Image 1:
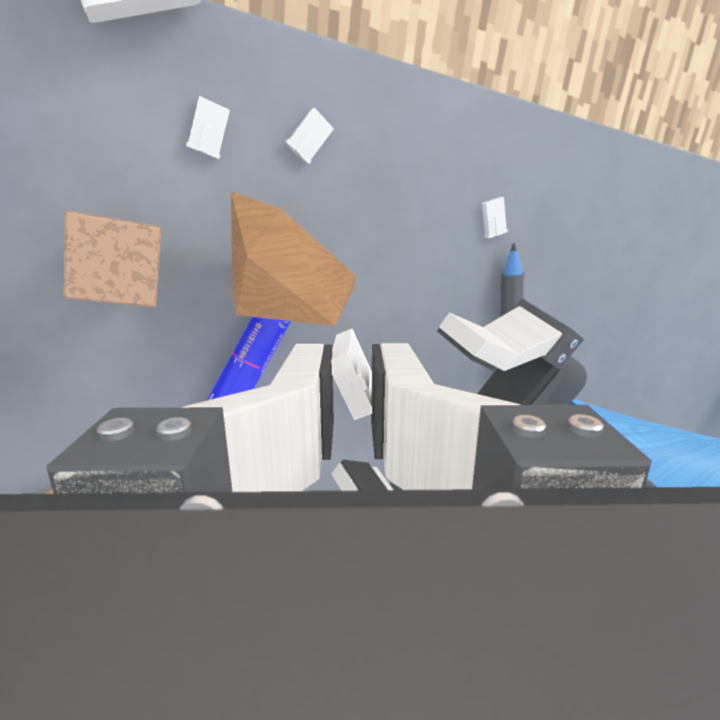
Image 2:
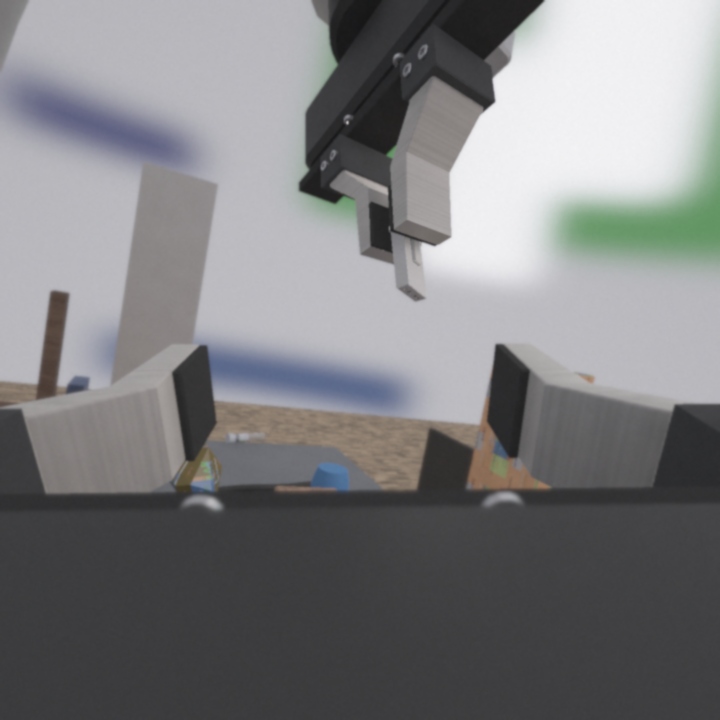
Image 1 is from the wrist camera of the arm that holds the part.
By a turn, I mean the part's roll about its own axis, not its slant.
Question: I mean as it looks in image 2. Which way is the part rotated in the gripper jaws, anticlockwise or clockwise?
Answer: Clockwise

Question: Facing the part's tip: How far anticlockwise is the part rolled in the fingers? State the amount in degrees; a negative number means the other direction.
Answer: -23
